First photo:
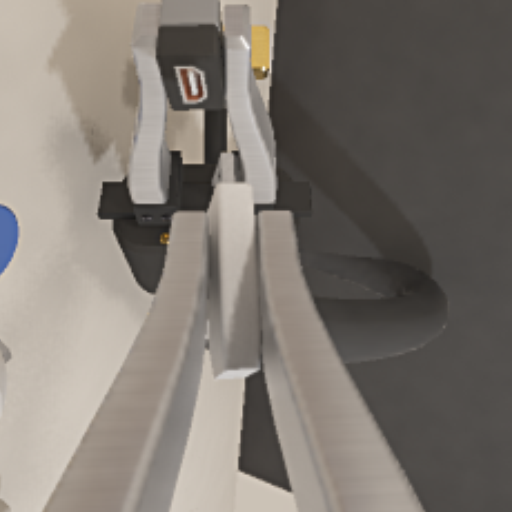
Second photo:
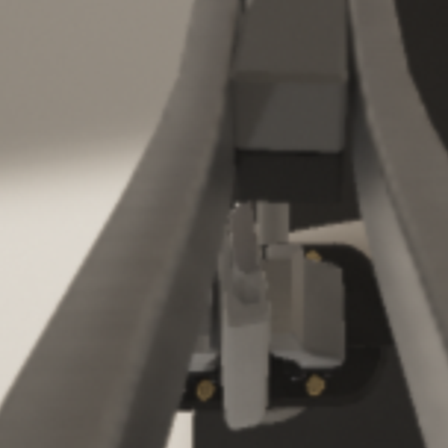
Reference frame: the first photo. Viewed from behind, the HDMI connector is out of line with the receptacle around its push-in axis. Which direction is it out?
Clockwise
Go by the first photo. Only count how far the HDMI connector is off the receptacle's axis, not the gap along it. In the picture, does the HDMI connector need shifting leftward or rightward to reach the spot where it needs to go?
It needs shifting leftward.
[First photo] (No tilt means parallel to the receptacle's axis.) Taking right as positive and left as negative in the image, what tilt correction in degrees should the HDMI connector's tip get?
3°
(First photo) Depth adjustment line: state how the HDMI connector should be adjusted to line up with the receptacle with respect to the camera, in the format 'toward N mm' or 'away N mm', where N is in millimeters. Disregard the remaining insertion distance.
away 2.3 mm
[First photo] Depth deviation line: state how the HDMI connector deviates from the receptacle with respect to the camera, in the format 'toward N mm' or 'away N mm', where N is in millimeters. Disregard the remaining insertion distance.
toward 2.3 mm
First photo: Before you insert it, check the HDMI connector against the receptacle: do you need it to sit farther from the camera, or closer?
Farther
